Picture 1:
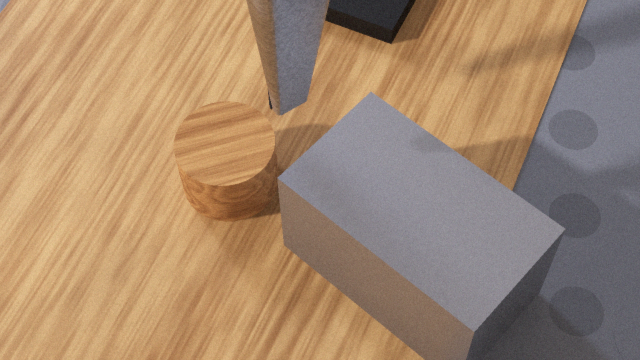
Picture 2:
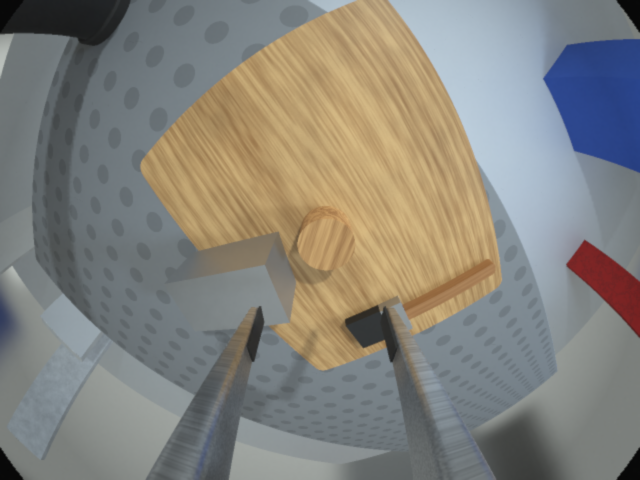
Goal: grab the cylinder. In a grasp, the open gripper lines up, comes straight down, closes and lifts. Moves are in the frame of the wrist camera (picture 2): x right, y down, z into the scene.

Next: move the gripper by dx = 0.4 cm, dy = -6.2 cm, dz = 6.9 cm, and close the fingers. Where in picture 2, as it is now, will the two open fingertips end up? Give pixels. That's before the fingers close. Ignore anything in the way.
(284, 222) and (367, 222)

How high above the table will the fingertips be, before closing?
1.7 cm

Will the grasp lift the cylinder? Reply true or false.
true
